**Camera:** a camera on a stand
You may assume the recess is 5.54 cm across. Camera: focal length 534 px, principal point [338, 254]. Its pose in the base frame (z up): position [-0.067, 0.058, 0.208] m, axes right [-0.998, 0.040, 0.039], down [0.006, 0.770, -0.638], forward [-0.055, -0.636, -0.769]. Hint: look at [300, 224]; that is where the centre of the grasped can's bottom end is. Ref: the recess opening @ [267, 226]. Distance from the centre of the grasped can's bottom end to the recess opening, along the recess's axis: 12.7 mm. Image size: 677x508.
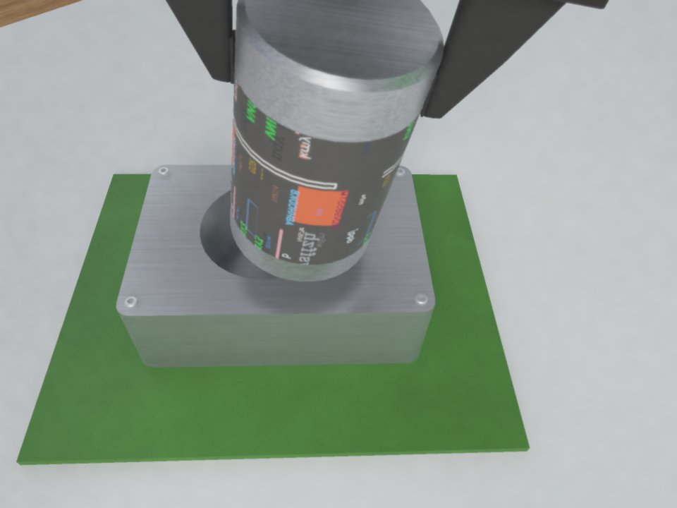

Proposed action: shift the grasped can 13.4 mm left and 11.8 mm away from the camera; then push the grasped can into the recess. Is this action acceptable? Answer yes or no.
No. Swing the grasped can's tail end 8° left and 6° away from the camera, pivoting on its bottom. Then make that move, and guide it straight in.

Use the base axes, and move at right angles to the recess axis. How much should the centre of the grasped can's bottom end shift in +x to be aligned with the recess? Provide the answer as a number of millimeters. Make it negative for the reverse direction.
+14.2

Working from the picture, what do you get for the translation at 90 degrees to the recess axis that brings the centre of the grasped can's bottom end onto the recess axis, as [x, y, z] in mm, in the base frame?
[14.2, -10.9, 0.0]

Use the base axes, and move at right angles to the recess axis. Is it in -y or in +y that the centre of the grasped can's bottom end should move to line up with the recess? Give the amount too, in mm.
-y, 10.9 mm

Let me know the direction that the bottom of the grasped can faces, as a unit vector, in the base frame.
[0.14, -0.10, -0.99]
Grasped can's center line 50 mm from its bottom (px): [320, 128]
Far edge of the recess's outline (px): [265, 181]
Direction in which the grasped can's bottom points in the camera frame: [-0.18, 0.55, 0.81]
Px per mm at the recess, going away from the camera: 1.8
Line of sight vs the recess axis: 43°
